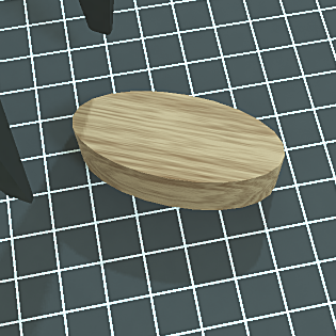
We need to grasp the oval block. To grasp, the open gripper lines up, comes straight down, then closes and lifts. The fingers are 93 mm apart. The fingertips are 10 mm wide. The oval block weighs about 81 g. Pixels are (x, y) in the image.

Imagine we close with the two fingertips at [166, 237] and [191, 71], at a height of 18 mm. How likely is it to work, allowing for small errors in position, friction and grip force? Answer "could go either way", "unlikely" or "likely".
likely
